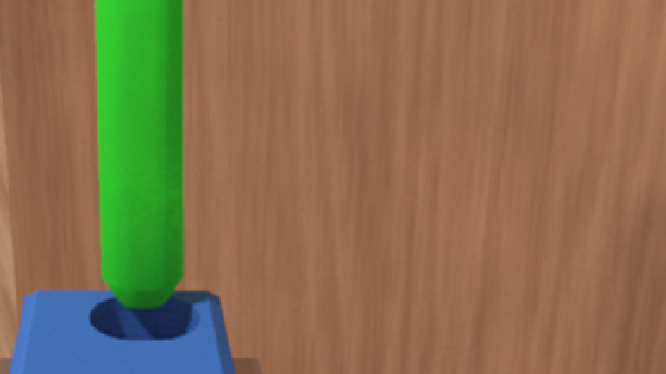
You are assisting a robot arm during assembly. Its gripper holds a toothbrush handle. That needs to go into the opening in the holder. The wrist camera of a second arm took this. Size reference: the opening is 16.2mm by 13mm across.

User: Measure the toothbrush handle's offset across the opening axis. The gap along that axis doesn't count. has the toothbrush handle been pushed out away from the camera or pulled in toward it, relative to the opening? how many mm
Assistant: pushed out away from the camera, 5 mm
